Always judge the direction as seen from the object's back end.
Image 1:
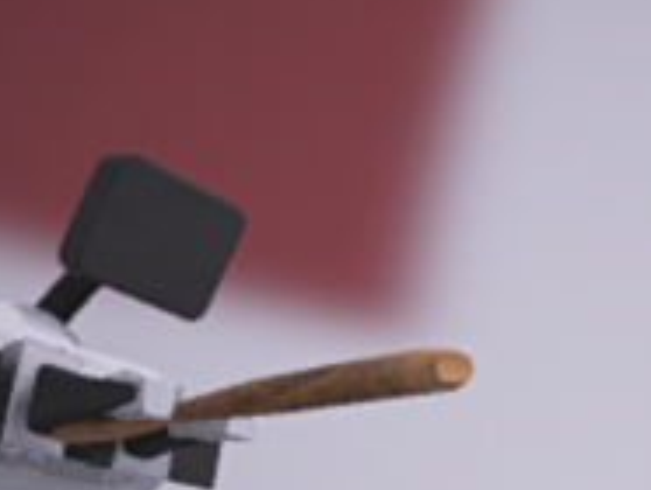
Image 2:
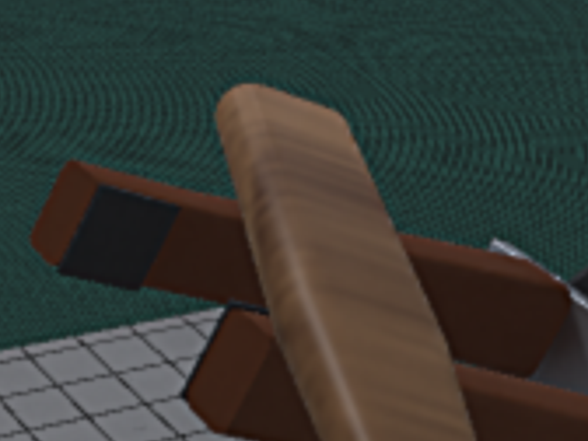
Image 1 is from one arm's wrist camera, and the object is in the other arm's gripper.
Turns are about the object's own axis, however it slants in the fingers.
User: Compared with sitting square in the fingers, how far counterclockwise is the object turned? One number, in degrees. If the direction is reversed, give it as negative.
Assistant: -17.9
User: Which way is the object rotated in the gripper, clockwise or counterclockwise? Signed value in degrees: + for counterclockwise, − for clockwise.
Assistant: -17.9
